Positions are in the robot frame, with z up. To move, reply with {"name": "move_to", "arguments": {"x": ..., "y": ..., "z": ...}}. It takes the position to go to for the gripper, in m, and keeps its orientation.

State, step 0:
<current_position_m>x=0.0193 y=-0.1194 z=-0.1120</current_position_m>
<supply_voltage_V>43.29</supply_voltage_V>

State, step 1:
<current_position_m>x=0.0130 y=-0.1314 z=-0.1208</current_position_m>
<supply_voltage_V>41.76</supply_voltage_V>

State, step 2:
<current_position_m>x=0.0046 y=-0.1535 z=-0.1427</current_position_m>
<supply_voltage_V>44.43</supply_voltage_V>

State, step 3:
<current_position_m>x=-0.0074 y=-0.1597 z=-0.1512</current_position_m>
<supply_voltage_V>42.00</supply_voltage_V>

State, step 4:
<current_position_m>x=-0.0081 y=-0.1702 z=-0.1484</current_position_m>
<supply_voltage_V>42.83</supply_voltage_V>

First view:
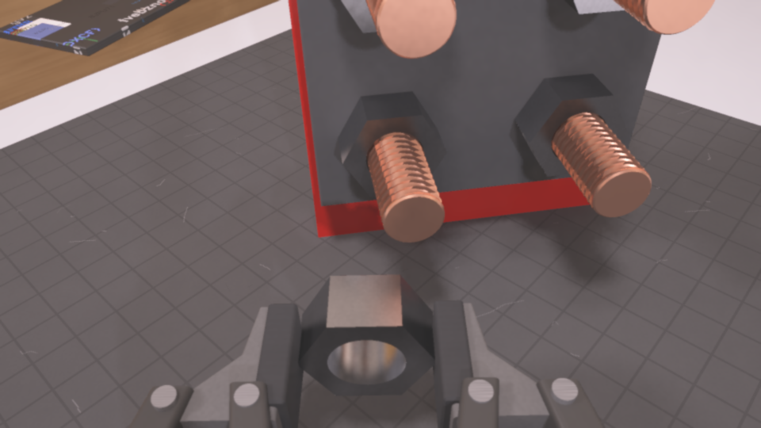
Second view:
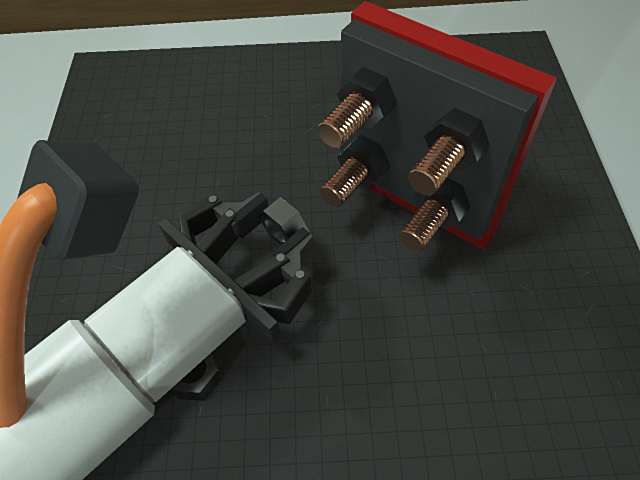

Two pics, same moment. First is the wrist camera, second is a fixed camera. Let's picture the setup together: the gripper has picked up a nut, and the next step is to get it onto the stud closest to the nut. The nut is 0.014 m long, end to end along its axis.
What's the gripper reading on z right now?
-0.1484

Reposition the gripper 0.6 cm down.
{"name": "move_to", "arguments": {"x": -0.0081, "y": -0.1702, "z": -0.1544}}
